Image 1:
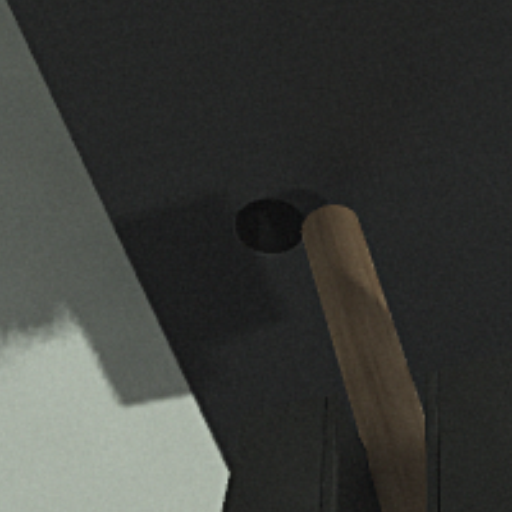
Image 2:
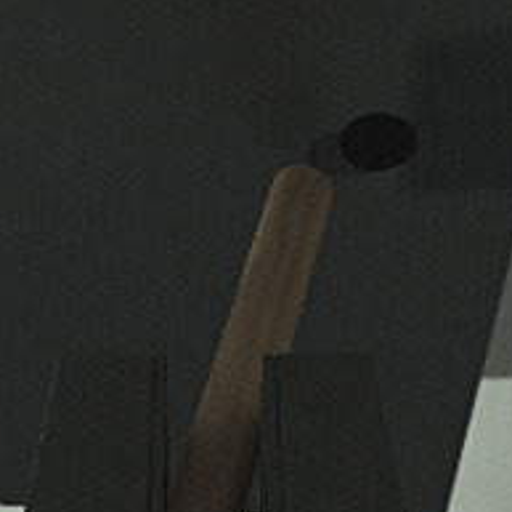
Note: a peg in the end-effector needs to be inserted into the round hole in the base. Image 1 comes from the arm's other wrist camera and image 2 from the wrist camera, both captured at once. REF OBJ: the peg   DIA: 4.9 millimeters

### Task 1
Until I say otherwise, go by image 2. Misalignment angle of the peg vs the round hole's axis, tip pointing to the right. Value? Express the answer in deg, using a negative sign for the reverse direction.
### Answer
13

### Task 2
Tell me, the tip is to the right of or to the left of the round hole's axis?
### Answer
left

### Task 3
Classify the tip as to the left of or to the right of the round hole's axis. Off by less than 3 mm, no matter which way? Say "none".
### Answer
left

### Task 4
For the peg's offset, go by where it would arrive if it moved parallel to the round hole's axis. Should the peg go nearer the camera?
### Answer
Yes

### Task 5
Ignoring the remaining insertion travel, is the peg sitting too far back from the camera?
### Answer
Yes.

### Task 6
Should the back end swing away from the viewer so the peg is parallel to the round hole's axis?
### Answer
yes

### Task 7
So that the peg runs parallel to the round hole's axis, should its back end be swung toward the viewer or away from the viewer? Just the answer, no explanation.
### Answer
away
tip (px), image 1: [330, 228]
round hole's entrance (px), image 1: [270, 228]
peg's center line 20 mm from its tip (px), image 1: [380, 388]
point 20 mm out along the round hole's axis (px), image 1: [251, 392]
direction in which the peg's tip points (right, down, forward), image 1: [-0.22, -0.59, 0.78]
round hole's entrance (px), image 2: [377, 144]
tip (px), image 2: [302, 189]
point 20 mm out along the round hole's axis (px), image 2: [398, 319]
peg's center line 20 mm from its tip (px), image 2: [250, 360]
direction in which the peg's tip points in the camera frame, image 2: [0.23, -0.61, 0.76]
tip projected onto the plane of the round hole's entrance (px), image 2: [300, 157]
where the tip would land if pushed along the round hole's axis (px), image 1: [332, 198]
